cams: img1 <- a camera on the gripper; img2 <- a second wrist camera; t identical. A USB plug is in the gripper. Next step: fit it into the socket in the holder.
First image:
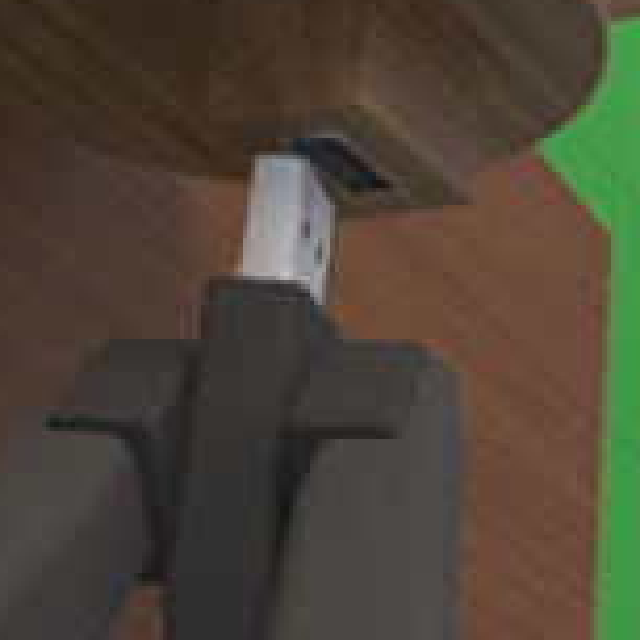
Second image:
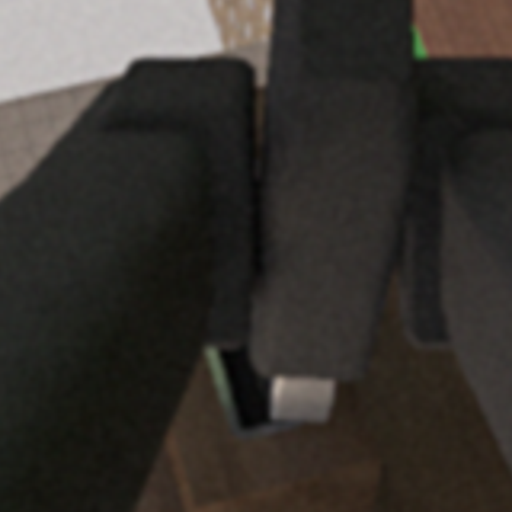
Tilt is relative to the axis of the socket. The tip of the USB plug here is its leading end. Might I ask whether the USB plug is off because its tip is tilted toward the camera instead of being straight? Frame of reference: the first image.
Yes
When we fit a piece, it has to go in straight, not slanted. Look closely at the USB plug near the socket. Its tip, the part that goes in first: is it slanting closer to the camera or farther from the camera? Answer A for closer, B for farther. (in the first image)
A
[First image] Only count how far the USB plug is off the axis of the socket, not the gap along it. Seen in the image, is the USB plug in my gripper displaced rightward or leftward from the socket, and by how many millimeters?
Leftward, 4 mm
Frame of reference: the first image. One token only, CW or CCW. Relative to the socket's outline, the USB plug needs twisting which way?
CCW
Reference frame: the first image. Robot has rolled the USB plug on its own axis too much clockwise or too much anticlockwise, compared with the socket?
clockwise
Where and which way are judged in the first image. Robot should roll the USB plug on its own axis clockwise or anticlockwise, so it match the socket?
anticlockwise
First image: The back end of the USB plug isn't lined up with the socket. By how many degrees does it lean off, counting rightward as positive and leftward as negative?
-2°
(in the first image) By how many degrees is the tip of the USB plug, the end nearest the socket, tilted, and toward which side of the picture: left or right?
2° to the right
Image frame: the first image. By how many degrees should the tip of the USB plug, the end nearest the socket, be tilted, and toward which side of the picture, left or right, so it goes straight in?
2° to the left
